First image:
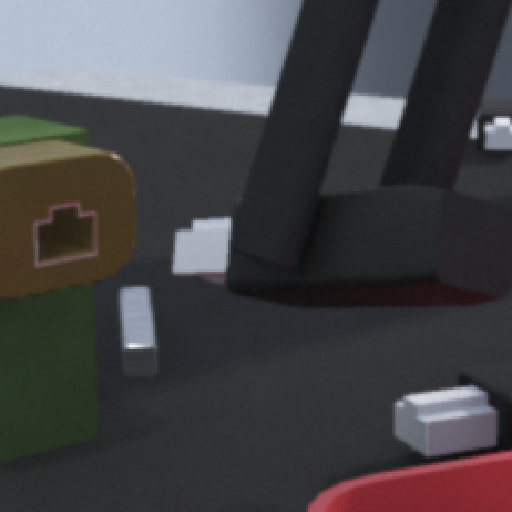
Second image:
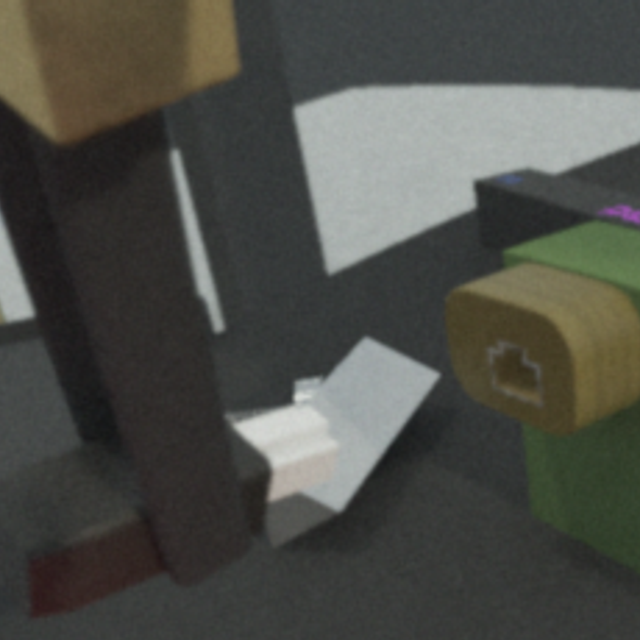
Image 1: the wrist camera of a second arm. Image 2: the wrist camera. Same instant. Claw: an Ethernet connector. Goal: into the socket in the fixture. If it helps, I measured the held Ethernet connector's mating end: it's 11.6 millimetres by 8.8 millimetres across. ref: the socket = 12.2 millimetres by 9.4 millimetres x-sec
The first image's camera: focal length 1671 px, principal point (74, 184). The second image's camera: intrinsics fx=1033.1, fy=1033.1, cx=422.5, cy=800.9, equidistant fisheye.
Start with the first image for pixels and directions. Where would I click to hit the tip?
(200, 258)
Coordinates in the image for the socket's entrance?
(65, 238)
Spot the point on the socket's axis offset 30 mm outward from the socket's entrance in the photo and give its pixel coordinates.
(164, 271)
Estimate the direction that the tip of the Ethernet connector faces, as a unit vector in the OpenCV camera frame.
[-0.63, 0.07, 0.77]
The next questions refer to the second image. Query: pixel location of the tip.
(314, 442)
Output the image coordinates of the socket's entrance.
(515, 377)
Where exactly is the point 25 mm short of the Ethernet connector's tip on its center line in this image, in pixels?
(179, 488)
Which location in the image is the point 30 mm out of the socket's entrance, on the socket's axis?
(377, 440)
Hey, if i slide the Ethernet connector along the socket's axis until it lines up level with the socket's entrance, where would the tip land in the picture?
(509, 353)
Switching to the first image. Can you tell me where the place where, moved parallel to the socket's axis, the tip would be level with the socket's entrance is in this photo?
(61, 215)
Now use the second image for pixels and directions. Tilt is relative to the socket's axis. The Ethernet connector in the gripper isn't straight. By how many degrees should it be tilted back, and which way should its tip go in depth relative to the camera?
12.2°, tip toward the camera
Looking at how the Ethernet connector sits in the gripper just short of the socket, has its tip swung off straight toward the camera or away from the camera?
Its tip has swung 12.2° away from the camera.
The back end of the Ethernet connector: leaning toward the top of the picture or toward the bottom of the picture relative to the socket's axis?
Up
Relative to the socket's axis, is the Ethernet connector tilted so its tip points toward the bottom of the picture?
Yes
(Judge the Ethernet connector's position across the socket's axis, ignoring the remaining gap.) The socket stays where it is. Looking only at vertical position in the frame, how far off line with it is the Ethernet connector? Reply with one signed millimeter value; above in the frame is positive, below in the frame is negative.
+4 mm
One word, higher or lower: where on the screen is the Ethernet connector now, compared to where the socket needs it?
higher
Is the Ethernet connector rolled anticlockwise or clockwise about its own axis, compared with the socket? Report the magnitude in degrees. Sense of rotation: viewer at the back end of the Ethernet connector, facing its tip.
19.3° clockwise
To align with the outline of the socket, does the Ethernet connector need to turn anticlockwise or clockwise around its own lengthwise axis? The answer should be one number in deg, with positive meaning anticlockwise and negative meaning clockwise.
19.3
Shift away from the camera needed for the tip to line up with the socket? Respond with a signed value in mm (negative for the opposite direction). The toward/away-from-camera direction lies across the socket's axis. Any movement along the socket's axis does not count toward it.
2
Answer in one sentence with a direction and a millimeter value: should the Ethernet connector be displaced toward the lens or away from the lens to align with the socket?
It should be displaced 2 mm away from the lens.
